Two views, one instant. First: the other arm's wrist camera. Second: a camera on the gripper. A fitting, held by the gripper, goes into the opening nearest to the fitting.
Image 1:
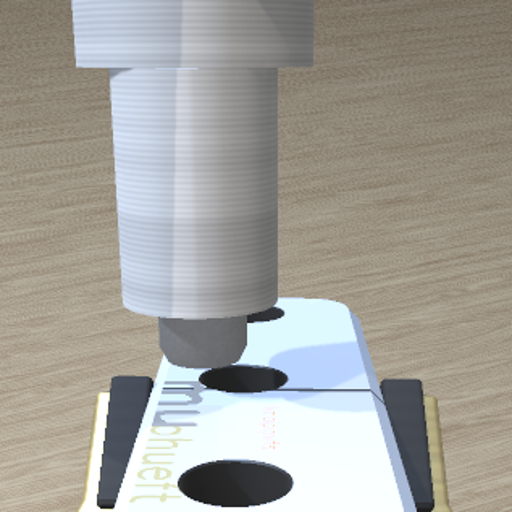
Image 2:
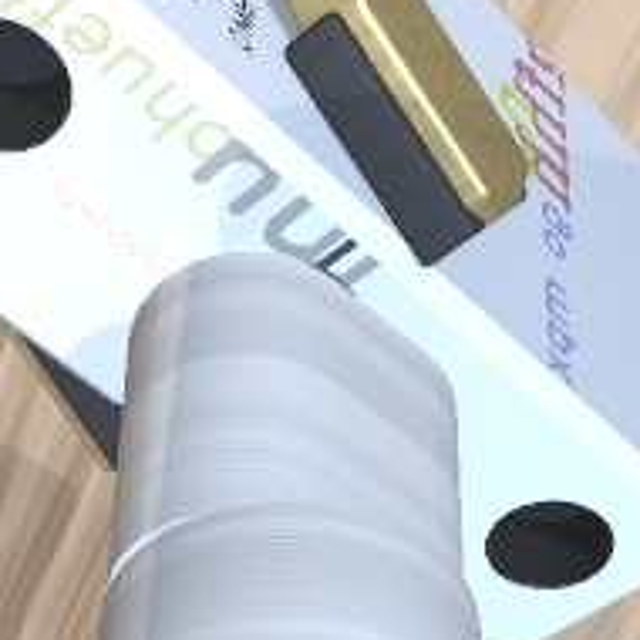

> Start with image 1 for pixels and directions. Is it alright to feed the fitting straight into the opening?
Not yet. Shift the fitting 4.8 mm right and 4.7 mm to the far side. Then guide it straight in.
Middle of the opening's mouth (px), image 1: [243, 378]
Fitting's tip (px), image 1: [203, 358]
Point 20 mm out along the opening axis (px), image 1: [243, 215]
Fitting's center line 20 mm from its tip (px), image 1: [199, 185]
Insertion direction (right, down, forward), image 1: [-0.01, 0.92, 0.40]
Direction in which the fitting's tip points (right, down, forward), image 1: [0.00, 0.93, 0.38]
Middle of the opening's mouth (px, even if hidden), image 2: [300, 340]
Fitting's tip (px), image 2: [296, 307]
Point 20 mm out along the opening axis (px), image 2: [289, 524]
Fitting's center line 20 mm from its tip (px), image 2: [292, 500]
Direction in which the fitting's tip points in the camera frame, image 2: [0.02, -0.81, 0.59]
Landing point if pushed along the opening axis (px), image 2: [299, 272]
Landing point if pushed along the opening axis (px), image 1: [204, 391]

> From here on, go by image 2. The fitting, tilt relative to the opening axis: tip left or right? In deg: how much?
1° left

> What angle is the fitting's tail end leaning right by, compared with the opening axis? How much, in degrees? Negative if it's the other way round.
1
